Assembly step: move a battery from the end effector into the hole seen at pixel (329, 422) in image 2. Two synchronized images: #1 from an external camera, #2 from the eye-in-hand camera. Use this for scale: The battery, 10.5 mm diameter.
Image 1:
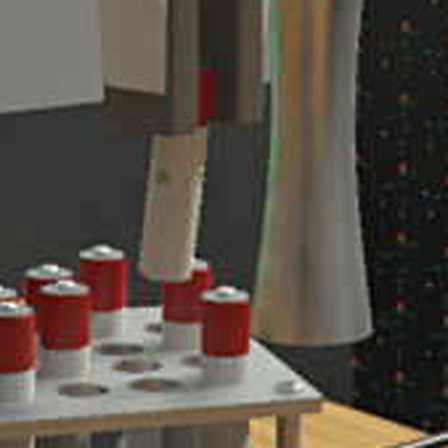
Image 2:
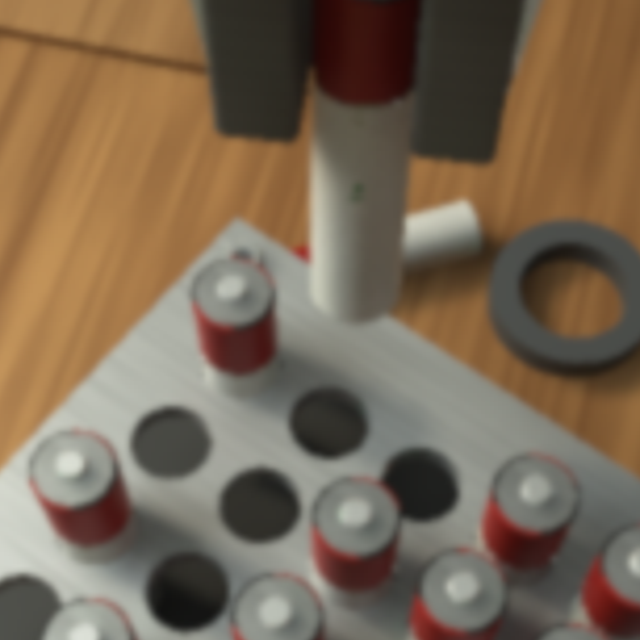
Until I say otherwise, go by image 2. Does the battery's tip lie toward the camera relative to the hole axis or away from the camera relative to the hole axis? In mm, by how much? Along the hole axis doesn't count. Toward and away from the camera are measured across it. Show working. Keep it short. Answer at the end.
Image 2: tip at (355, 291), hole at (329, 422)
Image 1: tip at (164, 274), hole at (154, 384)
Let g be the gap along the axis, d the offset away from image 2's camera, and s the offset to the right in image 2
s ≈ 2.8 mm
In image 2 it looks 15.5 mm out along the axis: 0.45 g + 0.89 d - 0.02 s = 15.5
In image 1 it looks 22.1 mm out along the axis: 0.96 g - 0.17 d - 0.2 s = 22.1
Solving: g = 24.5 mm, d = 5.1 mm
Answer: 5.1 mm away
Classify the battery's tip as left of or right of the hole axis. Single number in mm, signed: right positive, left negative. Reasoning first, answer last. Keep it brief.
Tip at (355, 291), hole at (329, 422)
Gap along the axis ≈ 24.4 mm
Pushed straight in, it lands at (351, 389)
Its miss has a component of 20.4 px right
Scale that way ≈ 7.4 px/mm
Offset = 20.4 / 7.4 = 2.8 mm
Answer: 2.8
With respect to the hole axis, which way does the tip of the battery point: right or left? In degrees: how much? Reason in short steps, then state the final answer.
Tip at (355, 291)
30 mm back along its center line: (364, 87)
If it were straight, that would be at (362, 121)
The difference has a component of 0.6 px right
At about 10.24 px/mm, that's 0.6 / 10.24 = 0.1 mm
Its tail end leans asin(0.1 / 30) = 0° that way
Answer: 0 deg
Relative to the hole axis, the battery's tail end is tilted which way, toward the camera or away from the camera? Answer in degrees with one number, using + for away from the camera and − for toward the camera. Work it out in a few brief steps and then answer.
If it were straight, the battery would be seen about 33° from end-on
It's seen about 41° from end-on
Its tail end leans 41 - 33 = 8° away from the camera, so its tip points toward the camera
Answer: 8
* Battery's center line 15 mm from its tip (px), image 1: (173, 203)
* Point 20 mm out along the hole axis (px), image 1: (154, 289)
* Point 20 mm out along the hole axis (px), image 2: (330, 347)
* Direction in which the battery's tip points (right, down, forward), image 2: [-0.03, 0.49, 0.87]
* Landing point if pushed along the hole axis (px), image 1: (164, 391)
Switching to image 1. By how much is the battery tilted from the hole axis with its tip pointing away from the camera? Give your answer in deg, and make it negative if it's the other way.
5
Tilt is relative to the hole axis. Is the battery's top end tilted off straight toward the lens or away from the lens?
Toward the lens, 5 degrees.
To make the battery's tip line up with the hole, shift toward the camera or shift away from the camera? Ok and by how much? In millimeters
5.4 mm away
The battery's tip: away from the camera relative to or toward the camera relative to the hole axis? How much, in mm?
5.4 mm toward
